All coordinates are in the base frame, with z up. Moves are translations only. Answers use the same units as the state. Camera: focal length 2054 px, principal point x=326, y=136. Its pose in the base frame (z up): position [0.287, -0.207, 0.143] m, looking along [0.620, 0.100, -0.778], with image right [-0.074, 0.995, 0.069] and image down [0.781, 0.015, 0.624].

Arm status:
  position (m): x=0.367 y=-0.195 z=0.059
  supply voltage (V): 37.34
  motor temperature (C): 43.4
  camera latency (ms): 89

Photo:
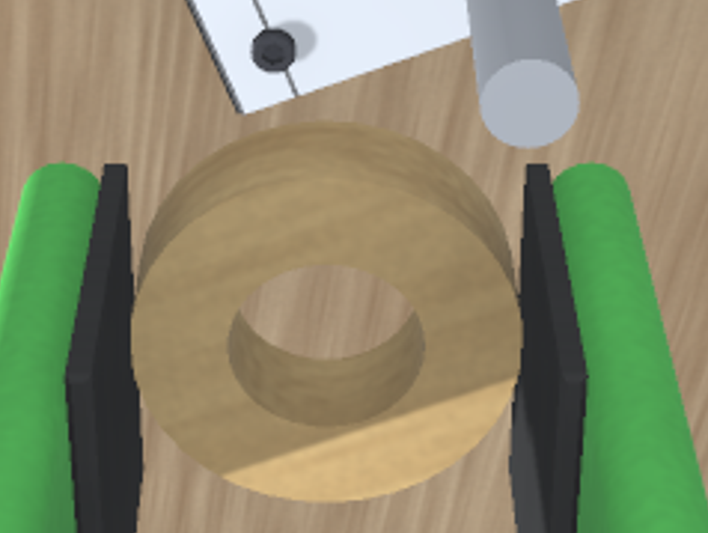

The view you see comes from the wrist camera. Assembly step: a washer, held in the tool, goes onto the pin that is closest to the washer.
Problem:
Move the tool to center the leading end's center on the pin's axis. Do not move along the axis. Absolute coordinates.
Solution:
x=0.366 y=-0.182 z=0.060
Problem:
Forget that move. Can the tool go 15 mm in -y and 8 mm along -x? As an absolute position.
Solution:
x=0.359 y=-0.210 z=0.059
